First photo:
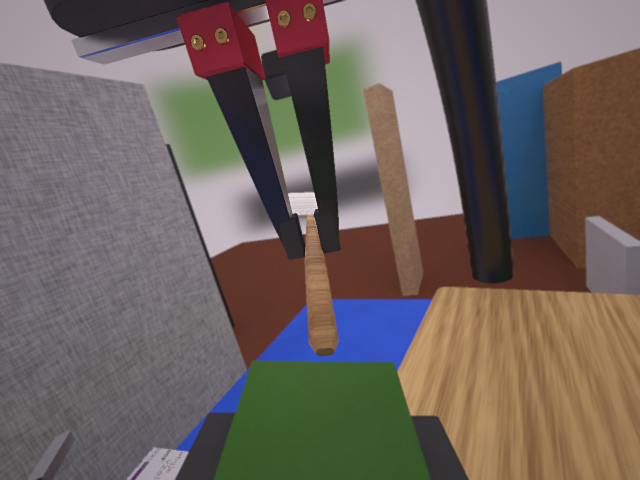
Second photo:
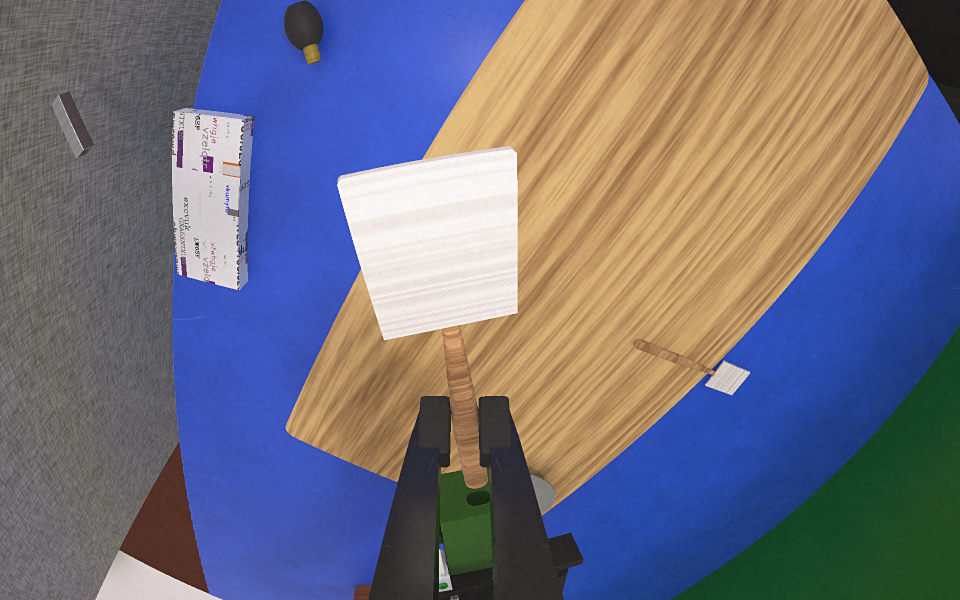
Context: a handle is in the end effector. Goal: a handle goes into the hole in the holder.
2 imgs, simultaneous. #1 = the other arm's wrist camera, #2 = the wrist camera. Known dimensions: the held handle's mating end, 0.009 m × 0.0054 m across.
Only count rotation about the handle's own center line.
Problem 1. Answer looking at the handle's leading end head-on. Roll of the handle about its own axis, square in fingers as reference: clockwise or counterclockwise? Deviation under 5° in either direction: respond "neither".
clockwise
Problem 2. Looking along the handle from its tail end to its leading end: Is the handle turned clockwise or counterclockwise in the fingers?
counterclockwise
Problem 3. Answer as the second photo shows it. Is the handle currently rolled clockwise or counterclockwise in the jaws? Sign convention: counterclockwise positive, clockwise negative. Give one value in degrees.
12
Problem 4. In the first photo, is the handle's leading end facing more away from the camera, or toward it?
toward
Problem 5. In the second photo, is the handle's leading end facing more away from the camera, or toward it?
away
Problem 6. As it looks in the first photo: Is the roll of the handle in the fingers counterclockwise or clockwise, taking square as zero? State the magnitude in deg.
12° clockwise
